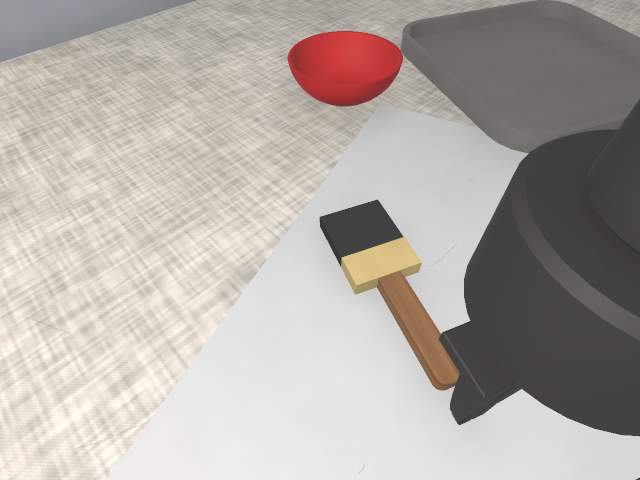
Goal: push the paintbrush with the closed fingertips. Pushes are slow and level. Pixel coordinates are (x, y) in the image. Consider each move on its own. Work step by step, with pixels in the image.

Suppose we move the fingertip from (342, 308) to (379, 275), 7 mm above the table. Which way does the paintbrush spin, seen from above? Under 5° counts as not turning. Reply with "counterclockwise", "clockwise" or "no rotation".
Center of mass: (382, 268)
Looking along the push, its line passes 2 mm right of the center of mass.
That leaves almost no lever to turn it.
Answer: no rotation

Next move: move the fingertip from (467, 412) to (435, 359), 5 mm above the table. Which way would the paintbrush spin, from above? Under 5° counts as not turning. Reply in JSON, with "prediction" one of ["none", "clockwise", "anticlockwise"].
Center of mass: (382, 268)
Looking along the push, its line passes 1 mm left of the center of mass.
That leaves almost no lever to turn it.
Answer: {"prediction": "none"}

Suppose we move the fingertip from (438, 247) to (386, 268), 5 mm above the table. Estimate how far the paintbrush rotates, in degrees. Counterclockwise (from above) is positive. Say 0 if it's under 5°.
Center of mass: (382, 268)
The line of the push goes through the center of mass.
That leaves almost no lever to turn it.
Answer: 0

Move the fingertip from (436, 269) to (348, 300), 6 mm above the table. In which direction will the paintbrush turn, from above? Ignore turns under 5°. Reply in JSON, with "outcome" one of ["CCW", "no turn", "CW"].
Center of mass: (382, 268)
Looking along the push, its line passes 15 mm left of the center of mass.
Pushing on the left turns it clockwise.
Answer: {"outcome": "CW"}

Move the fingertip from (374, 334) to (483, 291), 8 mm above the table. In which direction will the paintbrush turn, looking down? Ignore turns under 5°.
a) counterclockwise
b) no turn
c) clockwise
Center of mass: (382, 268)
Looking along the push, its line passes 45 mm right of the center of mass.
Pushing on the right turns it counterclockwise.
Answer: a

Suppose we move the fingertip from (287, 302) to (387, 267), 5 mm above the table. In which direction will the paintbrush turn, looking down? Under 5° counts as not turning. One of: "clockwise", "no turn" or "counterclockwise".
Center of mass: (382, 268)
The line of the push goes through the center of mass.
That leaves almost no lever to turn it.
Answer: no turn
